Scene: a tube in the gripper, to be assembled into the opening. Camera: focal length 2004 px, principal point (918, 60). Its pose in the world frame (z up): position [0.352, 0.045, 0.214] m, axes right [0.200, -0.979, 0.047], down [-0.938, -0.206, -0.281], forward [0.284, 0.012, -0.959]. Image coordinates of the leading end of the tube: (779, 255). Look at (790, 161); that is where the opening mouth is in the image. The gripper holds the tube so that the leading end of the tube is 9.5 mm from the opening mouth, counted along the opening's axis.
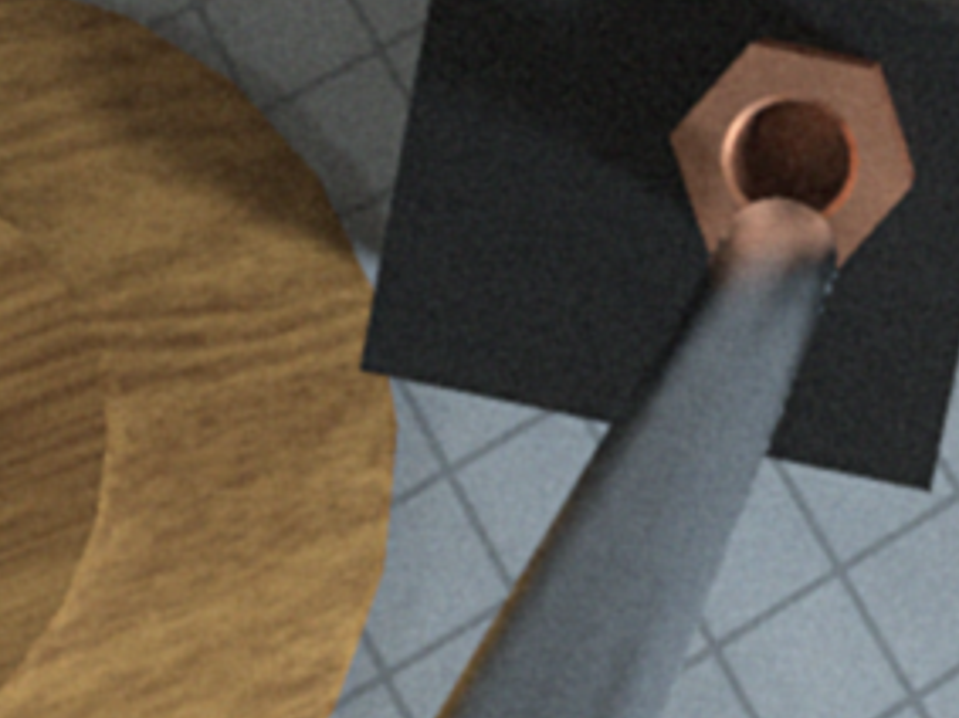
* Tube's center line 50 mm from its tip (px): (667, 484)
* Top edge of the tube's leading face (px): (777, 198)
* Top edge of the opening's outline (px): (790, 100)
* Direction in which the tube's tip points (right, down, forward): [0.09, -0.22, 0.97]
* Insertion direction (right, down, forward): [0.03, -0.07, 1.00]
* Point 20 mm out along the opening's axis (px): (769, 187)
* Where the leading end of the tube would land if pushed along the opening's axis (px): (788, 239)
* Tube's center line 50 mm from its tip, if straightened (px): (709, 375)
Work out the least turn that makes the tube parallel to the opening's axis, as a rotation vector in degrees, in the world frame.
[2, 10, 1]
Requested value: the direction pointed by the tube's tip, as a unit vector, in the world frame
[0.50, -0.03, -0.87]
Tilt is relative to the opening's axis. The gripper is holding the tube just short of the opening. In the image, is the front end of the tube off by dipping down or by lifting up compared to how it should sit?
up
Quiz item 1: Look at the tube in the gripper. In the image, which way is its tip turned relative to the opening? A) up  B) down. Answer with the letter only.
A
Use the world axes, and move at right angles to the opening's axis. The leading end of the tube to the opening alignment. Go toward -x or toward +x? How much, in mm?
+x, 7.1 mm
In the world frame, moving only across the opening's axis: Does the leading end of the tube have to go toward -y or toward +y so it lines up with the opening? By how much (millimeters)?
+y, 1.4 mm
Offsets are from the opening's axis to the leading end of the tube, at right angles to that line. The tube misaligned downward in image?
Yes
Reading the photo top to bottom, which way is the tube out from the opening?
Toward the bottom
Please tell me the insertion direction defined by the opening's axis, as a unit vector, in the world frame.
[0.35, 0.00, -0.94]
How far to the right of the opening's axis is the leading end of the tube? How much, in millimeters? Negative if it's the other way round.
-0.2
